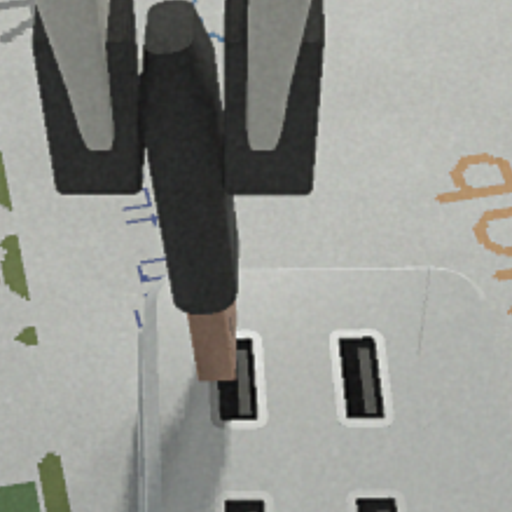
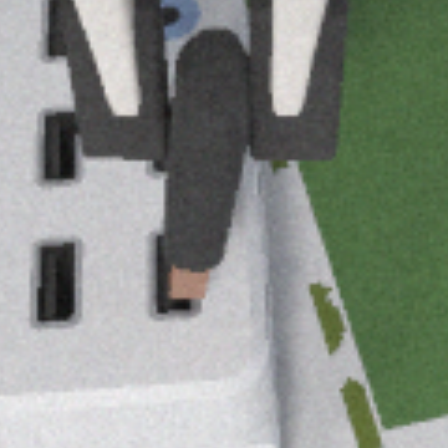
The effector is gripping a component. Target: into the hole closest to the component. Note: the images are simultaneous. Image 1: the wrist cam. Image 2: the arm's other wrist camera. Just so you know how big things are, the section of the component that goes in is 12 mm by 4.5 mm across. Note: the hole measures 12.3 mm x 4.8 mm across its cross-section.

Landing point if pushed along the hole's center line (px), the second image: (193,278)
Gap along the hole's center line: 5 mm
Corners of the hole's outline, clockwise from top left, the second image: (154,236), (190,233), (193,310), (156,313)
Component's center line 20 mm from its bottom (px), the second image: (199,185)

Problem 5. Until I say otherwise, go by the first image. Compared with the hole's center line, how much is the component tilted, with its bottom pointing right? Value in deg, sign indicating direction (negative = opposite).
+10

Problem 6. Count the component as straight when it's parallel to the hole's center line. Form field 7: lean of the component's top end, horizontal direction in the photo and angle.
Left, 10°
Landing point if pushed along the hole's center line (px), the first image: (215,370)
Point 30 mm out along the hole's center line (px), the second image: (144,123)
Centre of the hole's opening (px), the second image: (173,272)
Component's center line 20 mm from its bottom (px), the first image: (198,219)
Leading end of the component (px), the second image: (189,255)

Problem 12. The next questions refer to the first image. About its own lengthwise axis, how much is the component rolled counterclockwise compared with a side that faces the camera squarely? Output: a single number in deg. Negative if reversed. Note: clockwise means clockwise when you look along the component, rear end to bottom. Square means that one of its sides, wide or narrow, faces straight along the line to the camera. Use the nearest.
-8

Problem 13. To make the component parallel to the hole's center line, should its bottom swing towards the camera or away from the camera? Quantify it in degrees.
11° away
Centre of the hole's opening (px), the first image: (236,378)
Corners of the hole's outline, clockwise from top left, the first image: (215,338), (253,337), (258,420), (219,421)

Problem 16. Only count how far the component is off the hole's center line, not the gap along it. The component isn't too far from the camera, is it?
Yes, it is.

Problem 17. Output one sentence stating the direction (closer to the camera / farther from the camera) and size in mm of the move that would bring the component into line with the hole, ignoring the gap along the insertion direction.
Move it 1 mm closer to the camera.

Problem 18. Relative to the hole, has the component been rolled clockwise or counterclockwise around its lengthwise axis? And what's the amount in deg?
4° clockwise
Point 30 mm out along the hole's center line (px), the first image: (254,225)

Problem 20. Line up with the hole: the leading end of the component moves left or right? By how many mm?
3 mm right

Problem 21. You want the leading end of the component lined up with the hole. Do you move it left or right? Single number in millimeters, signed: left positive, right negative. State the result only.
-3
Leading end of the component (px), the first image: (218,346)

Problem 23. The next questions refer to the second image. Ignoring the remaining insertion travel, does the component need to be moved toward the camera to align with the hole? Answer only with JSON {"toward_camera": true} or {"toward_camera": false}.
{"toward_camera": false}
